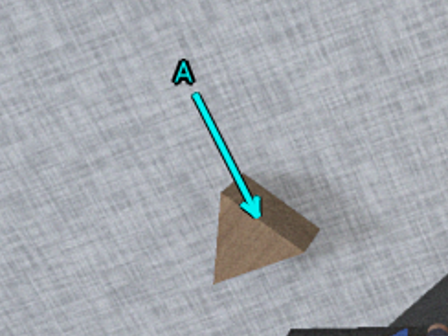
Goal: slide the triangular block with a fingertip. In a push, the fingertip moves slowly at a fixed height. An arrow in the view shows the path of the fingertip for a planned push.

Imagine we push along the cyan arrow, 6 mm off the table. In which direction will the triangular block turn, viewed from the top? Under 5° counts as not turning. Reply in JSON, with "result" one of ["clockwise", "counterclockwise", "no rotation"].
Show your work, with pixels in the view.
The push goes from [195, 95] to [256, 214].
In the view, it goes mostly down.
The center of mass is at [256, 231]. Projected to the push's height, it's at [261, 226].
The push's line passes through the center of mass.
Pushing down, through the center of mass, slides it with almost no turn.
Answer: {"result": "no rotation"}
